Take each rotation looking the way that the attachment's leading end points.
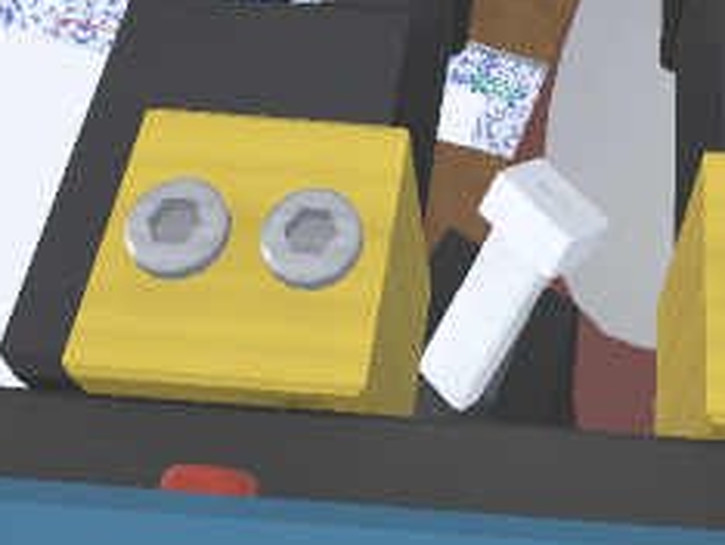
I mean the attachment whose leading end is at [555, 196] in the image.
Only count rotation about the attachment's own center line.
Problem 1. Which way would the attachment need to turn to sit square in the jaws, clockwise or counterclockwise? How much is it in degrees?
17 deg clockwise
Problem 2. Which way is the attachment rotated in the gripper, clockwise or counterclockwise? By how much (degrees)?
17 deg counterclockwise
